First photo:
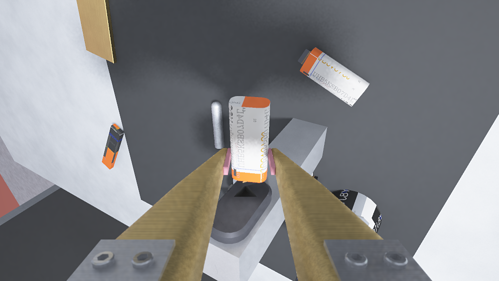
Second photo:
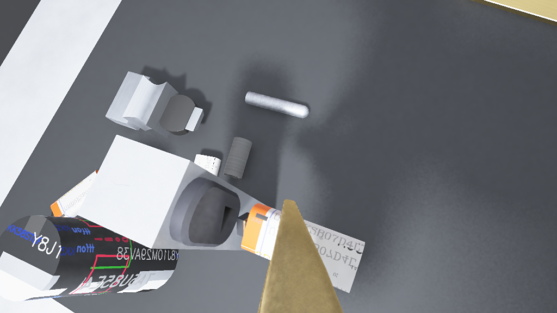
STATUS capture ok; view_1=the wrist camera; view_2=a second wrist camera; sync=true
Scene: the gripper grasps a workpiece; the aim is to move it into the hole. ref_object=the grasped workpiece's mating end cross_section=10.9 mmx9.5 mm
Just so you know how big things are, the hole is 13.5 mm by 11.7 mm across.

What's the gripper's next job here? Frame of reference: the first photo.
Turn the workpiece 21 deg clockwise, as seen from its tail end. Shift the workpiece 0.0025 m to the left and 0.0042 m nearer to the camera. Then slide it straight in.
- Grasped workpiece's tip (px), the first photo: [249, 181]
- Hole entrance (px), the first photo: [245, 192]
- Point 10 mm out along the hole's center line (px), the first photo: [245, 179]
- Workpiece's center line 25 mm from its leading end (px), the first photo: [249, 147]
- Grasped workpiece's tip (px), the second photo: [240, 221]
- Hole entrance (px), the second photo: [227, 216]
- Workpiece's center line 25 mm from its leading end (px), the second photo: [292, 241]
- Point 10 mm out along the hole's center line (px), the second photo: [247, 224]
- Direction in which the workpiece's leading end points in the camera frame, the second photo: [-0.92, -0.29, 0.27]
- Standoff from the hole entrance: 0.0047 m
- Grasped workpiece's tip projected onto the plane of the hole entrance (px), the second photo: [230, 217]
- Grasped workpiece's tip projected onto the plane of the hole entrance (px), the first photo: [249, 187]
